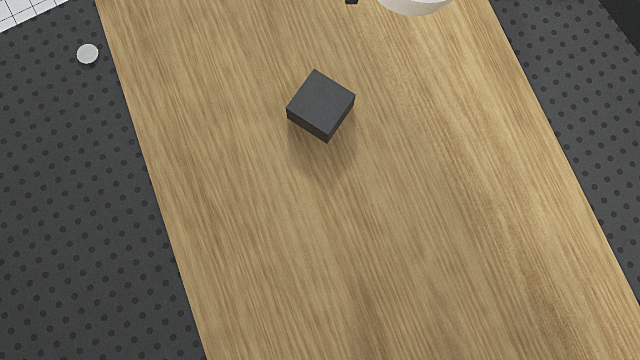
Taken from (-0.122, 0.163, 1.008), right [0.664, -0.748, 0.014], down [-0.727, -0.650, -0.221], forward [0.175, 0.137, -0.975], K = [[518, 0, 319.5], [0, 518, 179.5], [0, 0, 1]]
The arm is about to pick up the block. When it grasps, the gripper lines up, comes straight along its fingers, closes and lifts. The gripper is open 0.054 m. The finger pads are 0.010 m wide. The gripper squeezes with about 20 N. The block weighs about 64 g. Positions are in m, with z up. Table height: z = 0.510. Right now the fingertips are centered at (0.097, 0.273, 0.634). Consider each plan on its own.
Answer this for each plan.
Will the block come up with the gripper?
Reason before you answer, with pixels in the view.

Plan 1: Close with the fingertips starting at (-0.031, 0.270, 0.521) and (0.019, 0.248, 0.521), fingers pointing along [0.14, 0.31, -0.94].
Open fingertips: (293, 151) and (343, 129)
Their height above the table: 0.011 m
Way in: clear.
The fingers overlap it by 0.019 m from their tips.
They meet a corner or a slope.
That's too steep for friction to hold.
Answer: No.

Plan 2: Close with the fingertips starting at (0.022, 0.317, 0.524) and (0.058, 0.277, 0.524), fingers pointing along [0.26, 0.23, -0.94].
Open fingertips: (293, 81) and (347, 81)
Their height above the table: 0.014 m
Way in: clear.
The fingers overlap it by 0.018 m from their tips.
They meet a corner or a slope.
That's too steep for friction to hold.
Answer: No.
